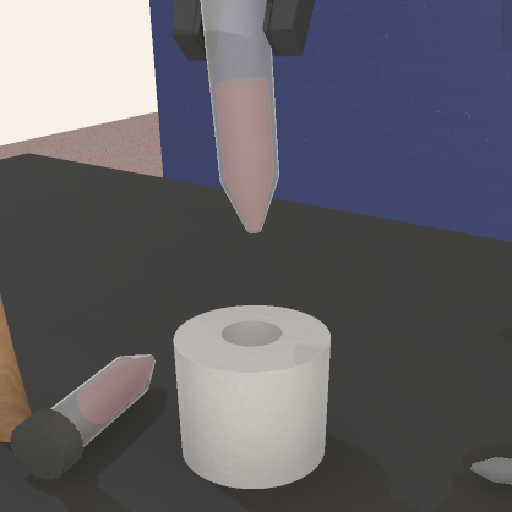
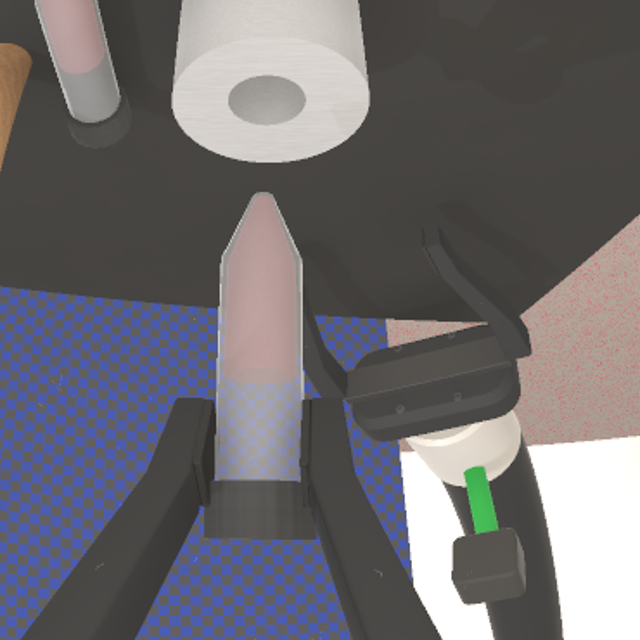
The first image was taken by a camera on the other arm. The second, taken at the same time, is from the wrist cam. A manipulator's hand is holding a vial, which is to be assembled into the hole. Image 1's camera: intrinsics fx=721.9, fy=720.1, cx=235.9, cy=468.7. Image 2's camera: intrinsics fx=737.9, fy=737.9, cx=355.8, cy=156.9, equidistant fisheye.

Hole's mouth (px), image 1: [251, 333]
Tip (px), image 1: [254, 230]
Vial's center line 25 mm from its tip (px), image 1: [247, 154]
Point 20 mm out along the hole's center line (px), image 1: [251, 280]
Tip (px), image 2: [263, 196]
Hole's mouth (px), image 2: [266, 101]
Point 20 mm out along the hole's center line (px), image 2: [267, 158]
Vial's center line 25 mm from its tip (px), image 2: [261, 291]
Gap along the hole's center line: 35 mm
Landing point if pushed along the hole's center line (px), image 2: [262, 88]
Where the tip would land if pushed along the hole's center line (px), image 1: [255, 326]

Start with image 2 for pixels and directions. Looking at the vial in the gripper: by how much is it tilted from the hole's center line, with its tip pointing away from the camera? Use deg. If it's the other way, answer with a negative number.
-5

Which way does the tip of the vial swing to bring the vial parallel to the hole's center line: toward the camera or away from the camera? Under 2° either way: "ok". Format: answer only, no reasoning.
Away

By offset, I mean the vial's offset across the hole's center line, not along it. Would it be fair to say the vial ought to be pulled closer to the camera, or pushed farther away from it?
pushed

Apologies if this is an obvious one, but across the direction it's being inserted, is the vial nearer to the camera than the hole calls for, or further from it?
nearer

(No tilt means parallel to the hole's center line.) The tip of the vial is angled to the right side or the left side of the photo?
It is angled to the right side.

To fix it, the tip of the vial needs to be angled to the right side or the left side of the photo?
It needs to be angled to the left side.

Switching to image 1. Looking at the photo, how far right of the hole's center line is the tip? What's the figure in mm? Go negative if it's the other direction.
1
